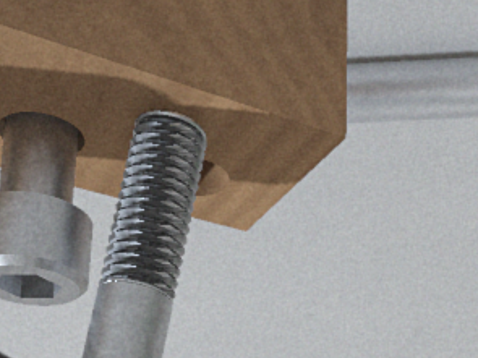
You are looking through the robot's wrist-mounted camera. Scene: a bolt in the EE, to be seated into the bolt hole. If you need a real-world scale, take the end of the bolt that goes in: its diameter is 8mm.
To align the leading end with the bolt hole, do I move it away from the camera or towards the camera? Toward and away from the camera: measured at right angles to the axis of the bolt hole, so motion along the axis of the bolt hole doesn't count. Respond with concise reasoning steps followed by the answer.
Leading end at (172, 129), bolt hole at (190, 177)
Gap along the axis ≈ 0.6 mm
Pushed straight in, it lands at (172, 123)
Its miss has a component of 51.1 px towards the camera
Scale that way ≈ 4.54 px/mm
Offset = 51.1 / 4.54 = 11.3 mm
=> Away
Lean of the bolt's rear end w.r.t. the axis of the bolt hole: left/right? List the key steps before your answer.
Leading end at (172, 129)
20 mm back along its center line: (135, 296)
If it were straight, that would be at (162, 300)
The difference has a component of 27.2 px left
At about 9.88 px/mm, that's 27.2 / 9.88 = 2.8 mm
Its rear end leans asin(2.8 / 20) = 8° that way, so its leading end points right
=> Left
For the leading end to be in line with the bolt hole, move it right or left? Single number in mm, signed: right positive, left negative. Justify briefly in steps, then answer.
Leading end at (172, 129), bolt hole at (190, 177)
Gap along the axis ≈ 0.6 mm
Pushed straight in, it lands at (172, 123)
Its miss has a component of 20.4 px left
Scale that way ≈ 8.94 px/mm
Offset = 20.4 / 8.94 = 2.3 mm
=> 2.3
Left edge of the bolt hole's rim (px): (150, 172)
